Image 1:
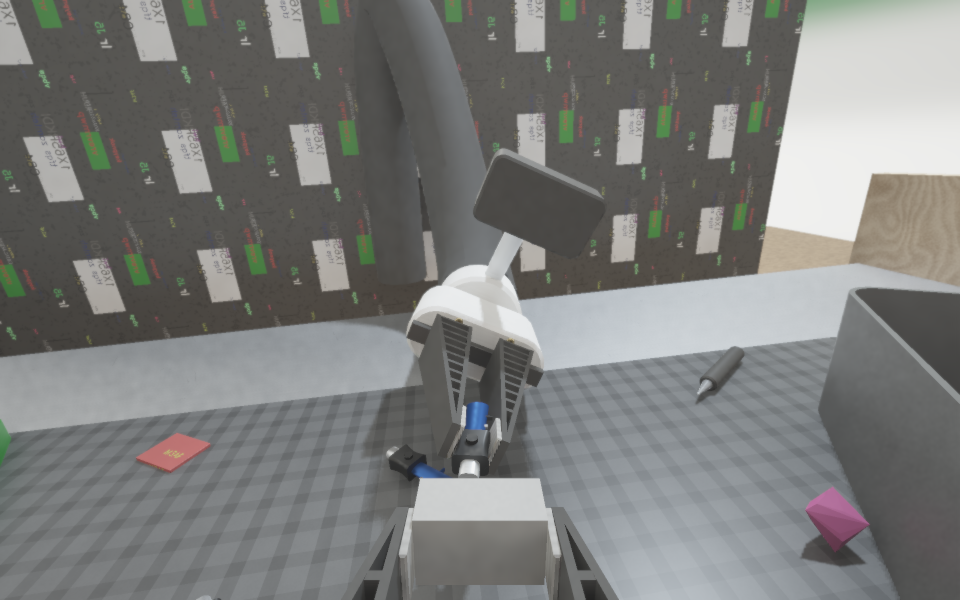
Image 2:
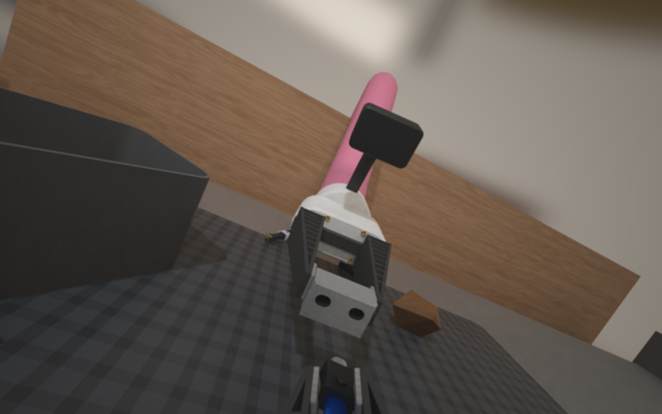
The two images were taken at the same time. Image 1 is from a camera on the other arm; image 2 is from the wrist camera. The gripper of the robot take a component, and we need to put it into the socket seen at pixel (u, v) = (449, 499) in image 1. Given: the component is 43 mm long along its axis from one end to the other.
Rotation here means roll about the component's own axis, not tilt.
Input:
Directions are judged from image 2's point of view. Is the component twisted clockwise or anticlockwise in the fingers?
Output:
clockwise

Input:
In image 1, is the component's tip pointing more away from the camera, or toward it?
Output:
toward
